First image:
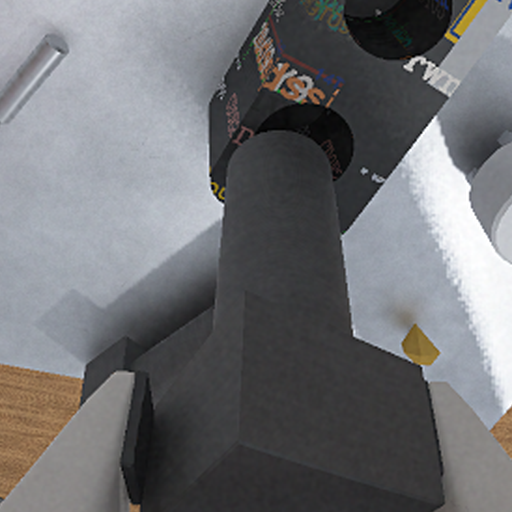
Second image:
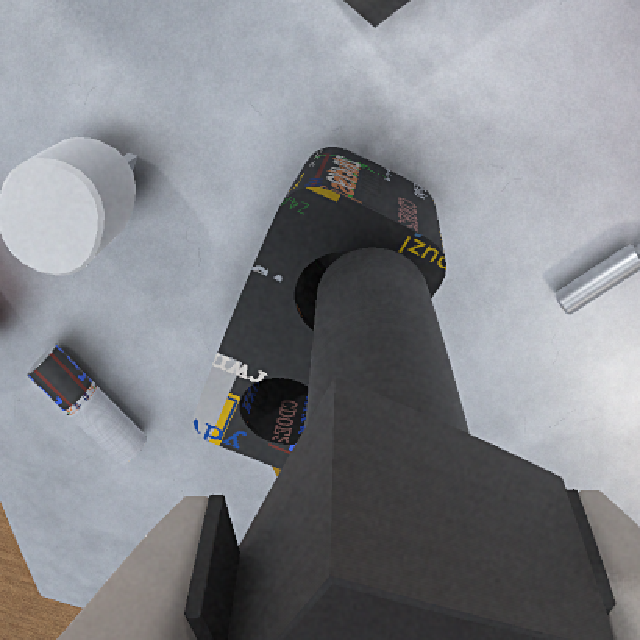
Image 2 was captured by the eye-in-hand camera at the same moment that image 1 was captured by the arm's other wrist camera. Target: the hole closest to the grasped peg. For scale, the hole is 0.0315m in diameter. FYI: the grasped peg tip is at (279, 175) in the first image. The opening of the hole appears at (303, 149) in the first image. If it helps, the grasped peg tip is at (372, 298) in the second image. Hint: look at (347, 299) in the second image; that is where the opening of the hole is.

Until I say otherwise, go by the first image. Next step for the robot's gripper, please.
Swing the grasped peg's back end 5 degrees right, pivoting on its leading end. Shift the grasped peg 8.9 mm right and 2.4 mm to the near side. Then slide it straight in.
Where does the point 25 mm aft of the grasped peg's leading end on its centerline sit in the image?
(280, 226)
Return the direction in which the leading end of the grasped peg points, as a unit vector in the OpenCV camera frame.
[0.05, -0.71, 0.70]
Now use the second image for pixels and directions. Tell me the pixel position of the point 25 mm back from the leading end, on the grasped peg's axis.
(377, 343)
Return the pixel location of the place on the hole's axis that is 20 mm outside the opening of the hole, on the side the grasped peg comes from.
(341, 334)
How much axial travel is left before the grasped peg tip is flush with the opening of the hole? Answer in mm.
7.9 mm
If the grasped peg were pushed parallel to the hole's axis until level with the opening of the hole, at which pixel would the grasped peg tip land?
(374, 286)
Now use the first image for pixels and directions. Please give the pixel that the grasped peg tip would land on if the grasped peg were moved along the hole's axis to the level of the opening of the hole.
(276, 162)
